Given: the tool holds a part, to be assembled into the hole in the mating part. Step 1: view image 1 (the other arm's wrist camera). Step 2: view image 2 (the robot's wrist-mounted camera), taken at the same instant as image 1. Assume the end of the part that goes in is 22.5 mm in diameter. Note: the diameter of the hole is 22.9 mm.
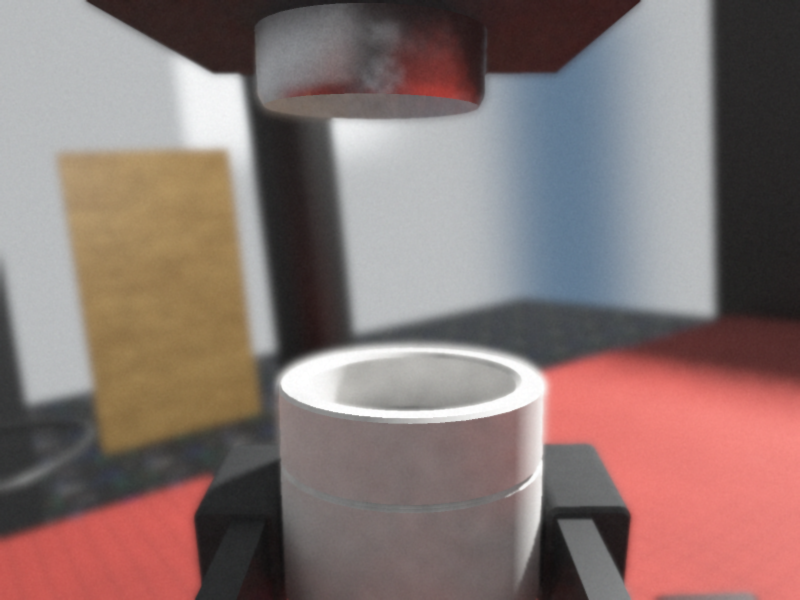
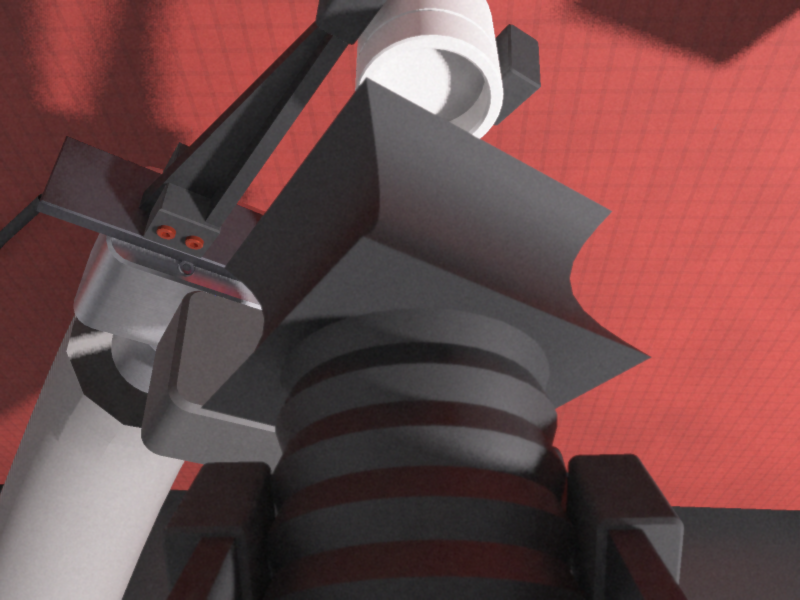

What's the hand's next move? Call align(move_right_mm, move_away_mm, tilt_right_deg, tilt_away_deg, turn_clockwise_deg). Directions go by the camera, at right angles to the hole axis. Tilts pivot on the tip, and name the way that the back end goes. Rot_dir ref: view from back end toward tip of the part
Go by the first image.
align(3.7, 2.3, -1, 0, 0)
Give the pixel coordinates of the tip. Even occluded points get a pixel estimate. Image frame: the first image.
(372, 109)
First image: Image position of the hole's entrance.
(410, 376)
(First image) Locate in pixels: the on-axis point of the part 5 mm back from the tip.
(371, 56)
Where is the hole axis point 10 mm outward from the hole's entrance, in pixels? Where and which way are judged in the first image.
(409, 285)
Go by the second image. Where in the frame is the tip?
(408, 209)
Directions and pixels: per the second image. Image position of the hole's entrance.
(428, 102)
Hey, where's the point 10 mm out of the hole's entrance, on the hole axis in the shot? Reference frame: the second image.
(430, 137)
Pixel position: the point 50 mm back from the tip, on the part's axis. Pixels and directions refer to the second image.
(418, 499)
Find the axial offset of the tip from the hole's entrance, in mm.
28.1 mm
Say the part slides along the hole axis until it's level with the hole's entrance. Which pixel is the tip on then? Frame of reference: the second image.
(406, 102)
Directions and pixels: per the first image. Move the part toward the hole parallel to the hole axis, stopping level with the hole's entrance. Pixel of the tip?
(376, 382)
